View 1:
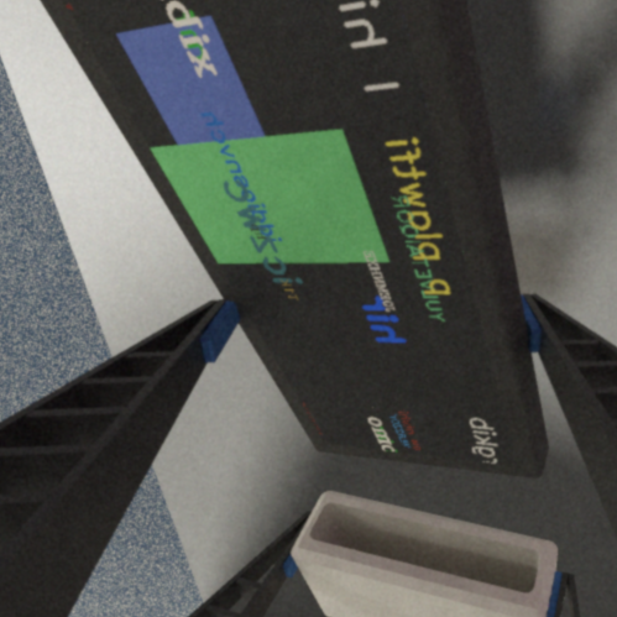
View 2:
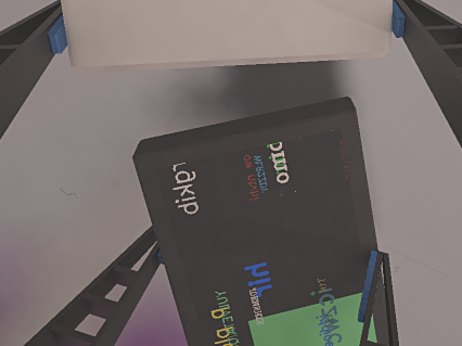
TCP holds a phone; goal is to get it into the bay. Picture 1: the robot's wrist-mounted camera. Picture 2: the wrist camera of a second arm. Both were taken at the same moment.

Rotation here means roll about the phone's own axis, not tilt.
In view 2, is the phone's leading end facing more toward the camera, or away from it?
toward
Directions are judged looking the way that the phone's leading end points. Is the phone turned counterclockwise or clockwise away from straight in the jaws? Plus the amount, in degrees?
clockwise, 23 degrees
